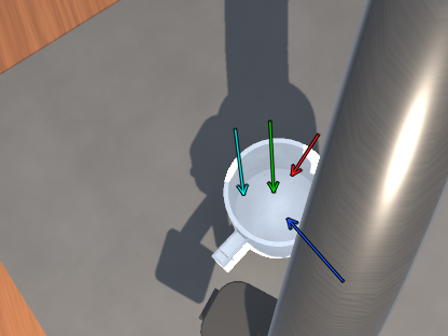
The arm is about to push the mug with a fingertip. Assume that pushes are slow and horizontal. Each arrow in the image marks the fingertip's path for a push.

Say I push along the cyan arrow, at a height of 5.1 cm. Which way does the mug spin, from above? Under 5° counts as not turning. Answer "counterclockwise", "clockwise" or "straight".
counterclockwise
